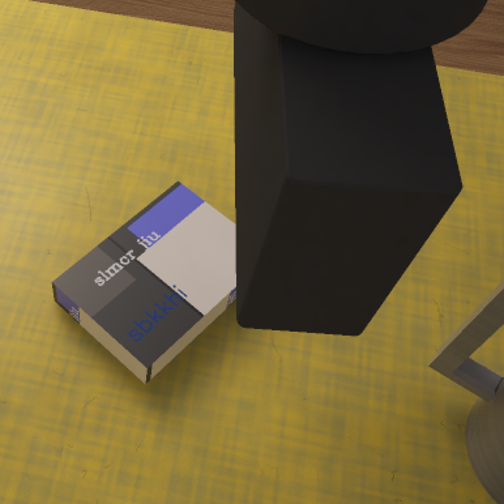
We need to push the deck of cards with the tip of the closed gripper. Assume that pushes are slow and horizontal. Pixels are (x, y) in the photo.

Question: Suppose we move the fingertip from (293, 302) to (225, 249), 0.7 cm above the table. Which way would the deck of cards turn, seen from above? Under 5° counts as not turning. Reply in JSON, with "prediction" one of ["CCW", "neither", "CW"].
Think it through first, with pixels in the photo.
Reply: In the photo, it goes mostly left.
The center of mass is at (162, 276).
The push's line passes above the center of mass.
Pushing left, above the center of mass, turns it counterclockwise.
Answer: {"prediction": "CCW"}
